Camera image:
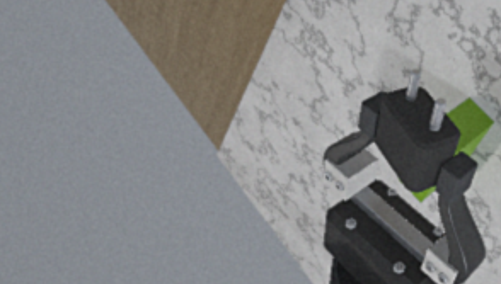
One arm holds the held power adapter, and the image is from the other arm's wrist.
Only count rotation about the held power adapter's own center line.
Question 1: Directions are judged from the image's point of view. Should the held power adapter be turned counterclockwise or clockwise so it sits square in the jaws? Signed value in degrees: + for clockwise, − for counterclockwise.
-15.4

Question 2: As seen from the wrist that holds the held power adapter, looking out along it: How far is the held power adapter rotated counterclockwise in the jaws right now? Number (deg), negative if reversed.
15.4

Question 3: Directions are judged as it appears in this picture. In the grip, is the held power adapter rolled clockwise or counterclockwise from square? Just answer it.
Clockwise
